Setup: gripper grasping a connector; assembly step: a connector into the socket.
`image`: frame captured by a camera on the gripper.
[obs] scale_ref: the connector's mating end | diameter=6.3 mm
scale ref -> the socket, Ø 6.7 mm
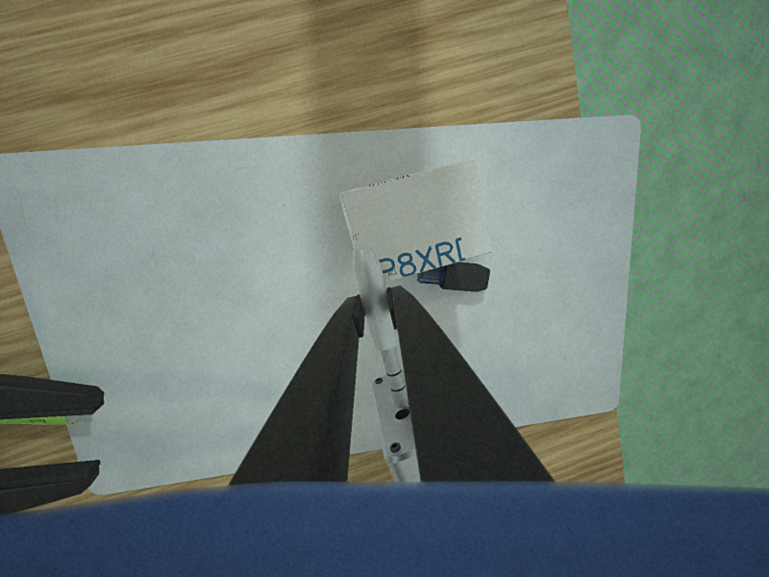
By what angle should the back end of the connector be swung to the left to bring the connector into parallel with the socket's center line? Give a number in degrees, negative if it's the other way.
7
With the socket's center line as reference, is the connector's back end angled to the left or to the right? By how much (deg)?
7° right
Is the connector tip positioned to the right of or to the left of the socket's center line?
Right
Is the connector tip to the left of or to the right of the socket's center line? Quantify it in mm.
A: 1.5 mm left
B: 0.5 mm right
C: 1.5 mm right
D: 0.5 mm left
C
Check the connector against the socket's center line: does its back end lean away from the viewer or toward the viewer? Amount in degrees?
3° toward
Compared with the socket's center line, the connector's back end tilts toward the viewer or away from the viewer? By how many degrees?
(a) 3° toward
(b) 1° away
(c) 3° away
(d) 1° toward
a
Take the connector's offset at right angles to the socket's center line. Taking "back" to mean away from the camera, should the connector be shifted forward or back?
forward
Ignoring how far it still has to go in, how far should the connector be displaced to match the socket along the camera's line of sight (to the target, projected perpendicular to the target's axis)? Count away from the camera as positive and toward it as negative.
-3.8 mm
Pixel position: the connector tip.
[402, 404]
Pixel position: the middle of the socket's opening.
[402, 414]
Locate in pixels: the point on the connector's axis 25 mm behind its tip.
[389, 354]
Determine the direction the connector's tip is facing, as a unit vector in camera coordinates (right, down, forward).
[0.23, 0.93, 0.29]
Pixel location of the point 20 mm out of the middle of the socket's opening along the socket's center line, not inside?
[386, 374]
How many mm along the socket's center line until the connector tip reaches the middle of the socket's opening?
1.6 mm
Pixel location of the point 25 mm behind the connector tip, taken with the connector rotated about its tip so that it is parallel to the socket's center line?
[382, 355]
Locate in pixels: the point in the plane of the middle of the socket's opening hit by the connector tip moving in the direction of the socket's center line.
[403, 407]
